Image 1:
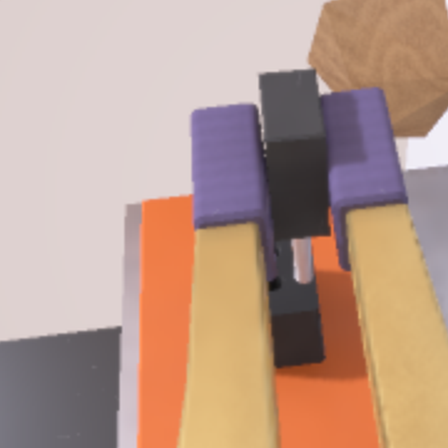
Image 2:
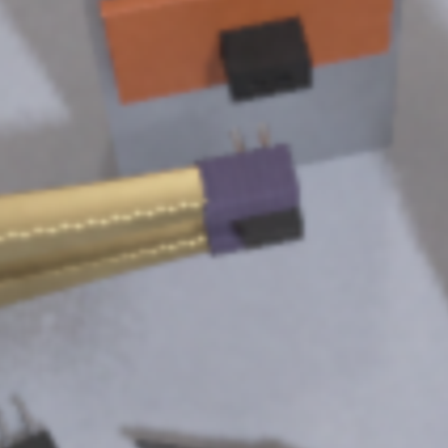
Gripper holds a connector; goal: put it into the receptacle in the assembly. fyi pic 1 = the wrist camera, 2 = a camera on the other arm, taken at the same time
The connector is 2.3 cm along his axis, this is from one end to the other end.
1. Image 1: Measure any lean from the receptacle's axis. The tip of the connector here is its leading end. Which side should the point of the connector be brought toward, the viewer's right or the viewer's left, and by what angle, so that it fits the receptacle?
The viewer's right, 2°
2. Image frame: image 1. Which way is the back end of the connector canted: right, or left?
It's canted right.
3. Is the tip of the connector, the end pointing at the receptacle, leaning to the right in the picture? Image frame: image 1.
No
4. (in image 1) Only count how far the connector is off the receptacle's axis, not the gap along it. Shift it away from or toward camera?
Away
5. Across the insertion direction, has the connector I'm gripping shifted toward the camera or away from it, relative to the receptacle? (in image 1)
It has shifted toward the camera.
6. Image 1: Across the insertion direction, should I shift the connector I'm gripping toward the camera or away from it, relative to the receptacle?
I should shift it away from the camera.
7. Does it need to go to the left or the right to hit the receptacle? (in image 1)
left
